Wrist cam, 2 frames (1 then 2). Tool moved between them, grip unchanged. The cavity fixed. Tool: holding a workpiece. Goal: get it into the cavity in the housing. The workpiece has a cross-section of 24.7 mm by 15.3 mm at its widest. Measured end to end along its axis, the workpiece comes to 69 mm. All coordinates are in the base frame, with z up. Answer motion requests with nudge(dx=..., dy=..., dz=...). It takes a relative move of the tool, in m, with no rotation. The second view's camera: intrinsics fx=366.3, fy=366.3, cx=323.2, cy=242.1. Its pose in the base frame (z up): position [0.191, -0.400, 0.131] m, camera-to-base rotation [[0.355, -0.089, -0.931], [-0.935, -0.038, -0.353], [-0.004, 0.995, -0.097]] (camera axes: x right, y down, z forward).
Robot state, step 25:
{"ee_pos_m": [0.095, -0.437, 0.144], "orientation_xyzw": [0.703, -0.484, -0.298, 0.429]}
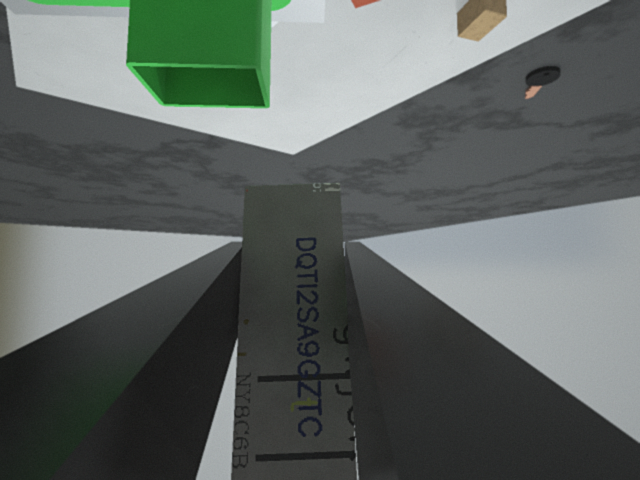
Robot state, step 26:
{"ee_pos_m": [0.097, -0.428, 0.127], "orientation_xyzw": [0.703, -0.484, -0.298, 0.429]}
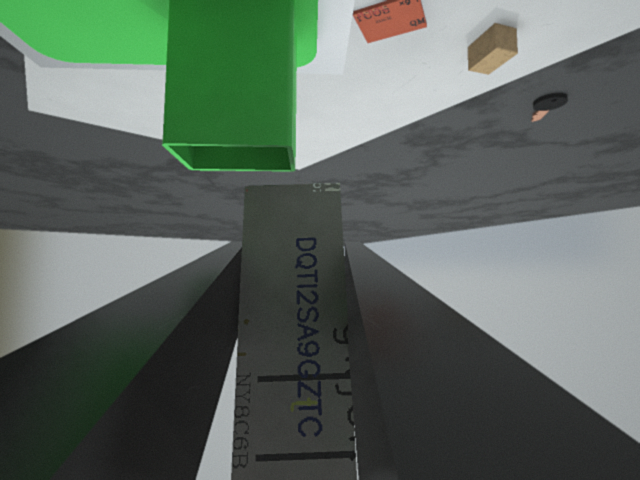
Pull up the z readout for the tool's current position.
0.127
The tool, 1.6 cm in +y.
nudge(dx=0.000, dy=0.016, dz=0.000)
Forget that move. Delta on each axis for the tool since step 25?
[0.002, 0.009, -0.017]
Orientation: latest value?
[0.703, -0.484, -0.298, 0.429]
